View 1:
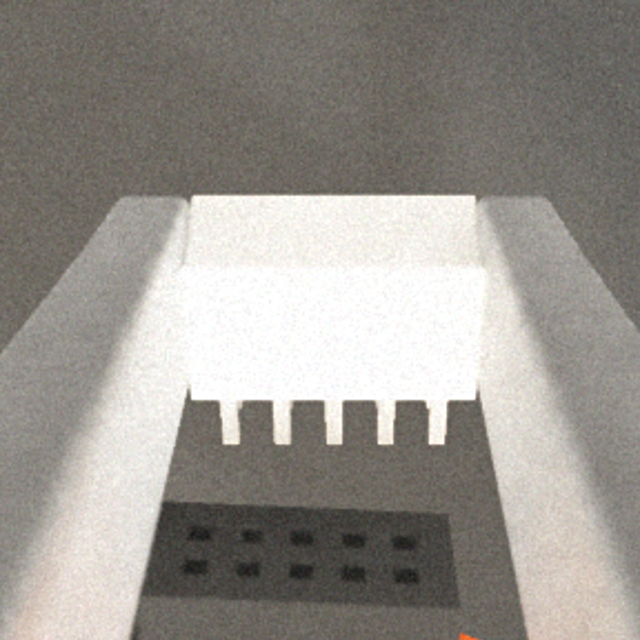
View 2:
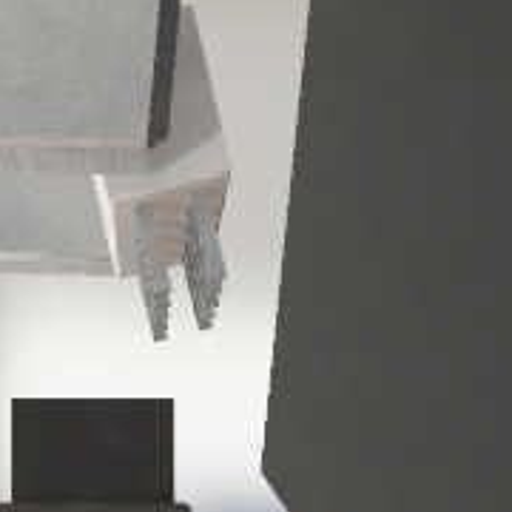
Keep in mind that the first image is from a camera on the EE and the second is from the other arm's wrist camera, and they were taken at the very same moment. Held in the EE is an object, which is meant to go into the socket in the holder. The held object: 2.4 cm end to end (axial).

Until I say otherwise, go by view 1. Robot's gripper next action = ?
Swing the object's back end 3° to the right and 13° further from the camera, pivoting on its leading end. Shift the object 2.4 mm to the left and 8.9 mm nearer to the camera. Then push it straight in.
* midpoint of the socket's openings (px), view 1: [302, 552]
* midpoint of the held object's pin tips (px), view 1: [334, 419]
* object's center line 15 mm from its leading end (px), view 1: [333, 307]
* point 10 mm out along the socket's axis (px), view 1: [306, 466]
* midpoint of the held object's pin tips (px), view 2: [186, 312]
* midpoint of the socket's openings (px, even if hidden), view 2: [99, 411]
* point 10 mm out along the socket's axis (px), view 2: [99, 314]
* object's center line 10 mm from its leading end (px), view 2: [163, 217]
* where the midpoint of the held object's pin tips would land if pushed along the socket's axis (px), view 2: [186, 409]
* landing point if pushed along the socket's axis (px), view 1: [329, 499]
